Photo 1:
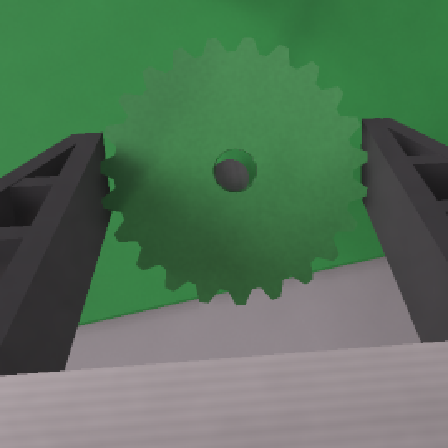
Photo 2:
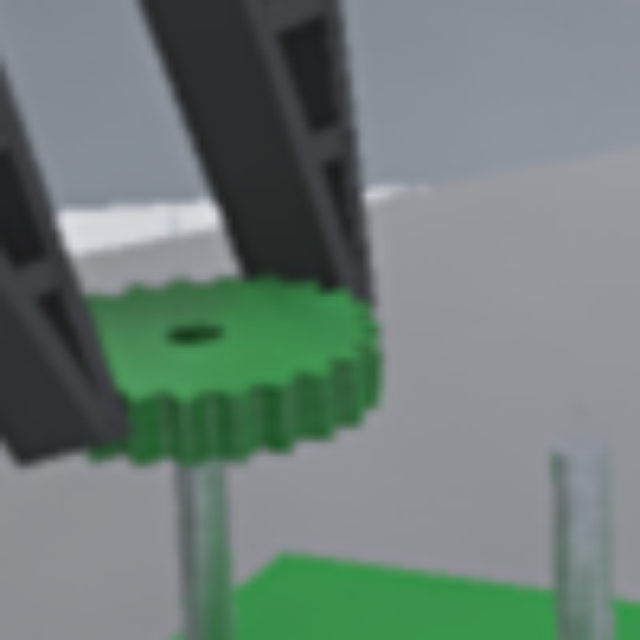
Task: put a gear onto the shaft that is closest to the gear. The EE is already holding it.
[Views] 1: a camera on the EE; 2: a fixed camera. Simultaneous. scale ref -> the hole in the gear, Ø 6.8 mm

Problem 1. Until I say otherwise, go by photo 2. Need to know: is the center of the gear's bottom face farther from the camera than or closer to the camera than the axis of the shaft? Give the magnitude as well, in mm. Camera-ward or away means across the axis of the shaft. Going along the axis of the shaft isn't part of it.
Closer, 1.6 mm
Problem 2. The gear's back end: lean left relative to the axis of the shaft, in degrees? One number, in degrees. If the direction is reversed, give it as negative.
0
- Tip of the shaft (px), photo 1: (229, 178)
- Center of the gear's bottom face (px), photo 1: (235, 170)
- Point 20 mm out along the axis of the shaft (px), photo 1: (228, 181)
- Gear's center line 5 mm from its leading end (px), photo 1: (235, 170)
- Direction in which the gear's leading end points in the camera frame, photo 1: [-0.08, 0.01, 1.00]
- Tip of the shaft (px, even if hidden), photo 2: (195, 399)
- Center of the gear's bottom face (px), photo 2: (198, 402)
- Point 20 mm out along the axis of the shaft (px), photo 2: (184, 229)
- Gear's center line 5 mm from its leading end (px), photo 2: (196, 360)
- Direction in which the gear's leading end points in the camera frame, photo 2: [0.08, 0.90, 0.43]
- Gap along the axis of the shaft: 0.2 mm
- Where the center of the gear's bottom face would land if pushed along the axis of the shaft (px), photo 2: (198, 403)
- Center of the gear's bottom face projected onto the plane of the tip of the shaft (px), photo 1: (235, 170)
